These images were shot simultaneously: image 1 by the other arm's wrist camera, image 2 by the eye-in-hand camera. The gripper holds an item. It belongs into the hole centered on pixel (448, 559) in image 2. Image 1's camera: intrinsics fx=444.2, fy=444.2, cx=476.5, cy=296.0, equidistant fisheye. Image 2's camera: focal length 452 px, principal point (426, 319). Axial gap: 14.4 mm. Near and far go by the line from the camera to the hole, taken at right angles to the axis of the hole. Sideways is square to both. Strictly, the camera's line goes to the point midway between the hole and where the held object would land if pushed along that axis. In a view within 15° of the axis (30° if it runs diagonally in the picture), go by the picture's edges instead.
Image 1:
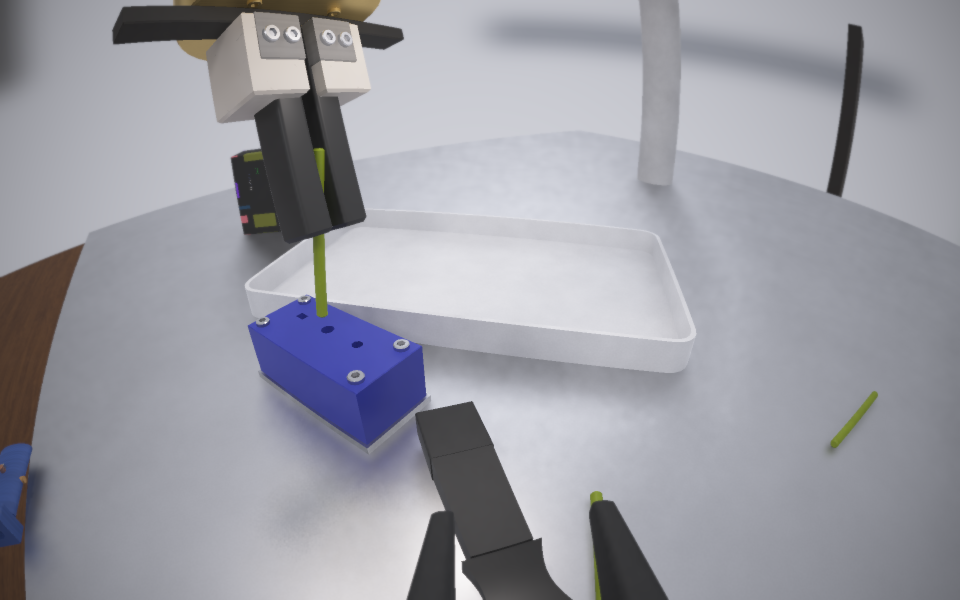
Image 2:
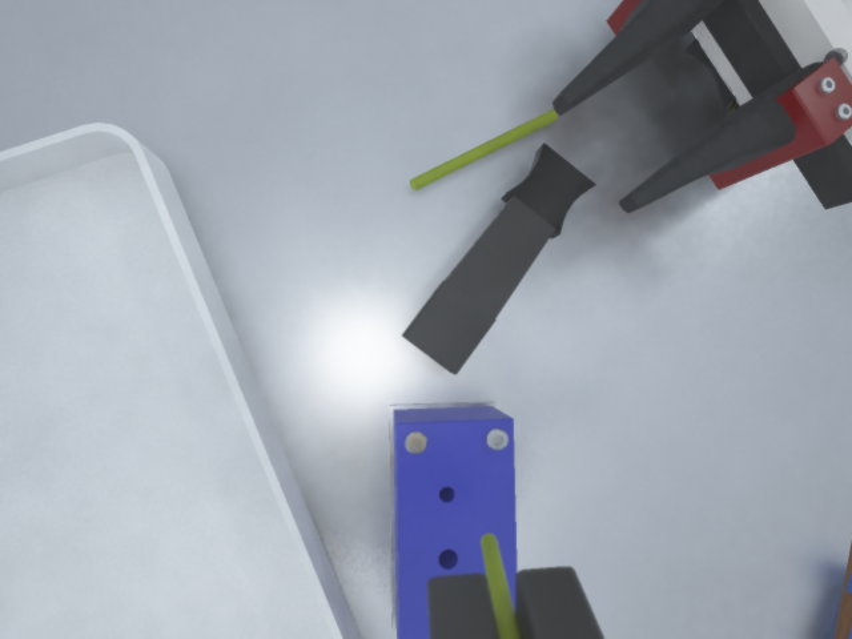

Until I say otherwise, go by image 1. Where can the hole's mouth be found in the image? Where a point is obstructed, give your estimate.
(327, 329)
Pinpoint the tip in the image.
(322, 316)
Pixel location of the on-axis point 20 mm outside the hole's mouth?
(319, 286)
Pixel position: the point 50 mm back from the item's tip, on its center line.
(318, 178)
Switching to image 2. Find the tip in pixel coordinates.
(488, 540)
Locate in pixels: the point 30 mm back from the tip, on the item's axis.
(503, 612)
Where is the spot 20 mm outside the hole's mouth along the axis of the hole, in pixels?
(461, 599)
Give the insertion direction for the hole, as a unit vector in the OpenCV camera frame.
[-0.11, 0.04, 0.99]
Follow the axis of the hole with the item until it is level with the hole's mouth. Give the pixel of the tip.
(476, 518)
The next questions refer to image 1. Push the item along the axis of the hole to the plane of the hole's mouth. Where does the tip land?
(329, 348)
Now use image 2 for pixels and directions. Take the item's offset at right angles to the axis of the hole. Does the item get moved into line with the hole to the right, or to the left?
left
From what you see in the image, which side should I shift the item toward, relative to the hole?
The left
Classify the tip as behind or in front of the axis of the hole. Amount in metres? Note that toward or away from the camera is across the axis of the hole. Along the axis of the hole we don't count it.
in front, 0.0071 m
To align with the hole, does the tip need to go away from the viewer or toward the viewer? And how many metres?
away, 0.0071 m
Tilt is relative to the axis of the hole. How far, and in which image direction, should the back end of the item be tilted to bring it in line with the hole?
8° to the right
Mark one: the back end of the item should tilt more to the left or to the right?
right
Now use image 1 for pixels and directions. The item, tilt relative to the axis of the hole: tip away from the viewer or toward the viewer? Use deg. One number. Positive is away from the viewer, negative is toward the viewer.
-6
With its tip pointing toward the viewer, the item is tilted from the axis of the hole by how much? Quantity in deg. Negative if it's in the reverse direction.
6
